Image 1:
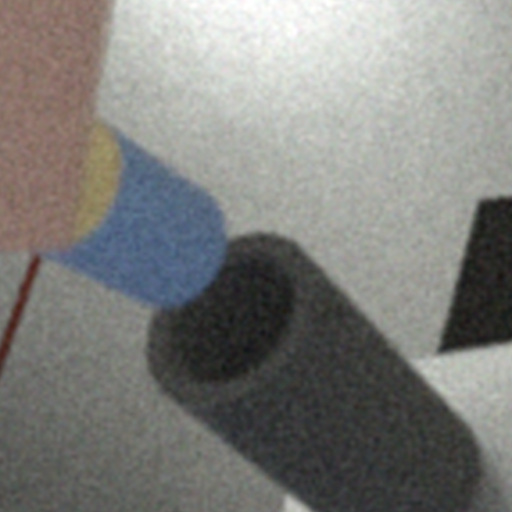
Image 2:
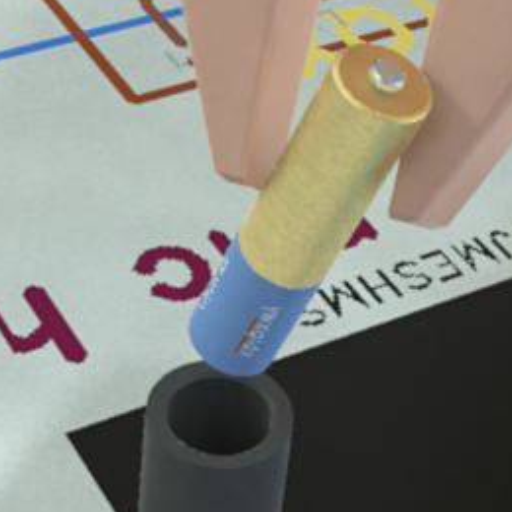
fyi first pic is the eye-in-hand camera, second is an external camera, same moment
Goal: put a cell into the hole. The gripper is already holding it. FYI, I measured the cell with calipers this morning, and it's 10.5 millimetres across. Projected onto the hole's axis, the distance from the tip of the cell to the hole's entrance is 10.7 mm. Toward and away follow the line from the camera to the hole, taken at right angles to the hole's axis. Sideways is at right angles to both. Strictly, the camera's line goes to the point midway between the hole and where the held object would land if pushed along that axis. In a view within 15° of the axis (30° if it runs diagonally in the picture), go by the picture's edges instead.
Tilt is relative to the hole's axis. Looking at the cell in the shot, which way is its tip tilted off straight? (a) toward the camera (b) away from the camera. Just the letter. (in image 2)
b
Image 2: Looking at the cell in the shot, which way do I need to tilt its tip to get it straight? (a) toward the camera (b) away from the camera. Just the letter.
a
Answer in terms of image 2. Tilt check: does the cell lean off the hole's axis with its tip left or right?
Left
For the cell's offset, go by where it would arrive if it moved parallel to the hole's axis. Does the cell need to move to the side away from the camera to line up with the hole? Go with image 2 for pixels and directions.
No
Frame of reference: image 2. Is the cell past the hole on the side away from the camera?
Yes
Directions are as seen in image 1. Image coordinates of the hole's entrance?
x=228, y=317
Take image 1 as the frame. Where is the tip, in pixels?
x=170, y=246
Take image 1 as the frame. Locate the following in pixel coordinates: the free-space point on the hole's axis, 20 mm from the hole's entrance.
x=92, y=191
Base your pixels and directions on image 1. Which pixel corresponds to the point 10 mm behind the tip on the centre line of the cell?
x=107, y=209
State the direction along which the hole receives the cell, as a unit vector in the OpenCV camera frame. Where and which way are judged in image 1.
[0.61, 0.40, 0.68]
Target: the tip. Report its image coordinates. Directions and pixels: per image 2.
x=231, y=339
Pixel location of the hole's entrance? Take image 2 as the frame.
x=219, y=412
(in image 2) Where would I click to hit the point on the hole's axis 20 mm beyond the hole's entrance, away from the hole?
x=232, y=283
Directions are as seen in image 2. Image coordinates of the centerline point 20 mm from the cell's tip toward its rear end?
x=294, y=231
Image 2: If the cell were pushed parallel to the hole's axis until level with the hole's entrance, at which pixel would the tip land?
x=224, y=406
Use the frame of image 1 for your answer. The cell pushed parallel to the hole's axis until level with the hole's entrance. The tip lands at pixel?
x=239, y=310
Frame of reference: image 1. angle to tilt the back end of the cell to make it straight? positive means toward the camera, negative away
-16°
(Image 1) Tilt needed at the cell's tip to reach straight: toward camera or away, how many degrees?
Toward, 16°
